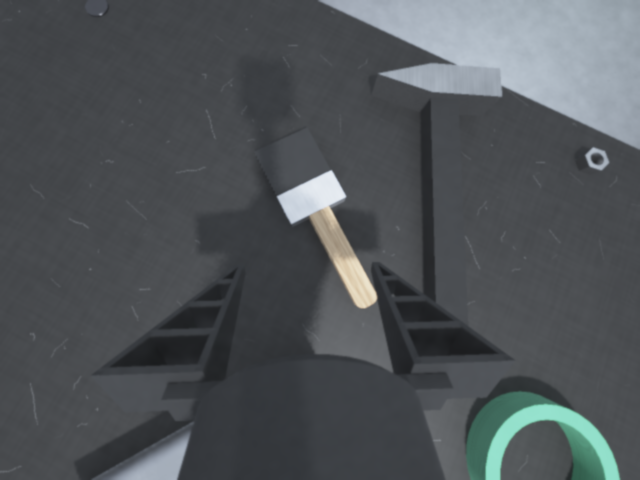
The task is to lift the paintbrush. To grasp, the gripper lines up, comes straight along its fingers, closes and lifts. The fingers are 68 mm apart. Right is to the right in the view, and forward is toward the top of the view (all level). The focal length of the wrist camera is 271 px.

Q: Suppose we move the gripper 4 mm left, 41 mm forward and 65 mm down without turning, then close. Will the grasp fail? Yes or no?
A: Yes

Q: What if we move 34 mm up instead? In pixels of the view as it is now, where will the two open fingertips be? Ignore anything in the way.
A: [225, 264] and [389, 261]

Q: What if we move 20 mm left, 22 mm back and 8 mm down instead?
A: [208, 310] and [333, 307]

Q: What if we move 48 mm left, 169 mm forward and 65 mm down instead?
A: [214, 76] and [294, 77]

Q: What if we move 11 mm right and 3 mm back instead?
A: [265, 273] and [391, 271]

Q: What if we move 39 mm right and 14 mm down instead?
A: [317, 270] and [430, 268]

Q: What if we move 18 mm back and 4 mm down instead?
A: [245, 302] and [370, 299]

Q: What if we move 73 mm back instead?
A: [238, 419] and [375, 413]
